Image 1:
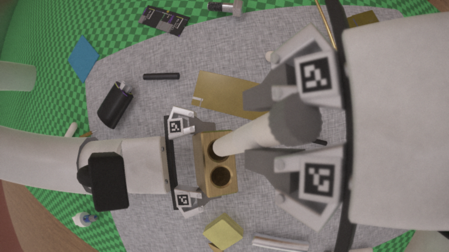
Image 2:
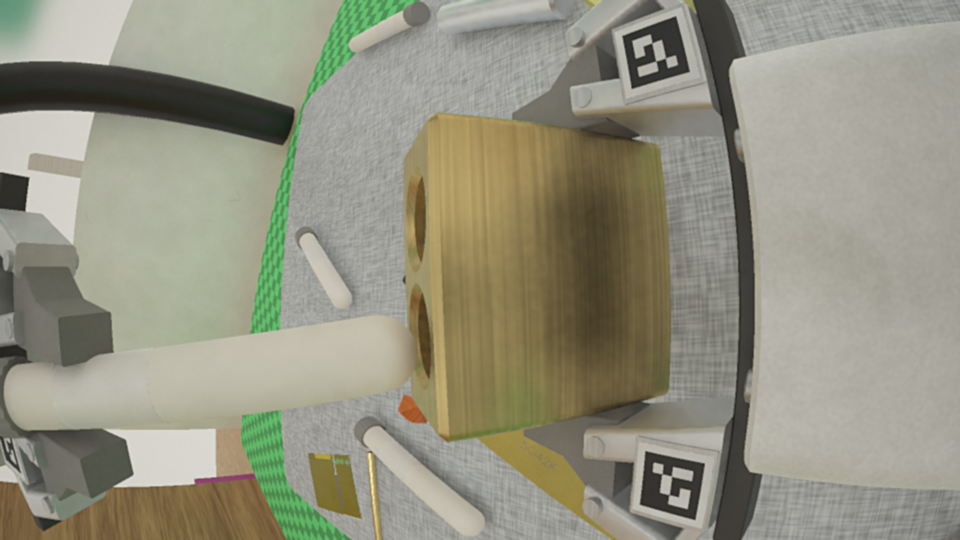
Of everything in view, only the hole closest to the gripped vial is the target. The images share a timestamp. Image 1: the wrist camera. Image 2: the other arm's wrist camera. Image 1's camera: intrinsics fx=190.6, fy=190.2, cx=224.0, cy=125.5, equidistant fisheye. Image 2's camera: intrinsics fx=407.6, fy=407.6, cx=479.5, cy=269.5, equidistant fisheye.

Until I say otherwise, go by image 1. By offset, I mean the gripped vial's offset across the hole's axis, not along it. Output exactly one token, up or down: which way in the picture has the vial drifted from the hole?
up
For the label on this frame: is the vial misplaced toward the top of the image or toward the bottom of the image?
Top
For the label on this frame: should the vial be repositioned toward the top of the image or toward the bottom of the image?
Bottom
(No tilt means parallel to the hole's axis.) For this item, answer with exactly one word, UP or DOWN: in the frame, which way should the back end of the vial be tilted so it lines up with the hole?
DOWN
